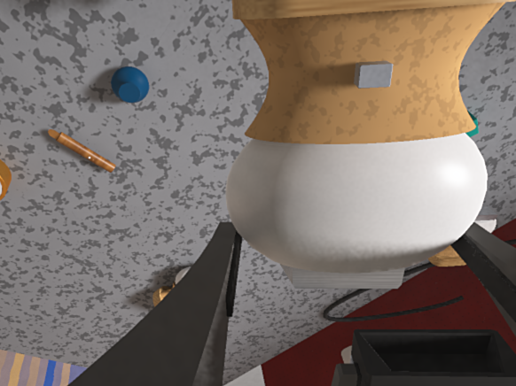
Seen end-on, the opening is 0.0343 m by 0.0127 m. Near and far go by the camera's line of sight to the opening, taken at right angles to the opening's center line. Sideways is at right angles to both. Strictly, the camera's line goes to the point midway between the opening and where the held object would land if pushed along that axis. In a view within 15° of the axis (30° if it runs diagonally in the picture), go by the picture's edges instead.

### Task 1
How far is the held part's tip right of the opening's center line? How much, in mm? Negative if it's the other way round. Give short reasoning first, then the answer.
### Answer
Tip at (341, 273), opening at (435, 351)
Gap along the axis ≈ 20.1 mm
Pushed straight in, it lands at (335, 335)
Its miss has a component of 101.7 px left
Scale that way ≈ 4.12 px/mm
Offset = 101.7 / 4.12 = 24.7 mm
So: -24.7

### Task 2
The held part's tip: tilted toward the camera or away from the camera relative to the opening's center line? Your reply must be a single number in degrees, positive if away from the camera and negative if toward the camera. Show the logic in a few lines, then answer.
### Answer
If it were straight, the held part would be seen about 57° from end-on
It's seen about 53° from end-on
Its tail end leans 57 - 53 = 4° toward the camera, so its tip points away from the camera
So: 4

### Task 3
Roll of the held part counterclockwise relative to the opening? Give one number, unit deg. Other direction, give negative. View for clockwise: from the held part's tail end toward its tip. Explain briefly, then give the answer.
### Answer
Across its tip, its midline runs from (279, 273) to (405, 273)
Matched to the opening, that would run from (279, 275) to (405, 272)
So it's rolled about 2° clockwise
So: -2

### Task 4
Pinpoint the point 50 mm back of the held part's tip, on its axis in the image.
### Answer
(362, 59)

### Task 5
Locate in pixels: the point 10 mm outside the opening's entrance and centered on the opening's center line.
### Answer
(443, 320)

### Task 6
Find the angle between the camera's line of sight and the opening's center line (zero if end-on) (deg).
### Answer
50°

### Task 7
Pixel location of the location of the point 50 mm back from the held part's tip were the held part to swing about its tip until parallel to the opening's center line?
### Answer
(362, 57)
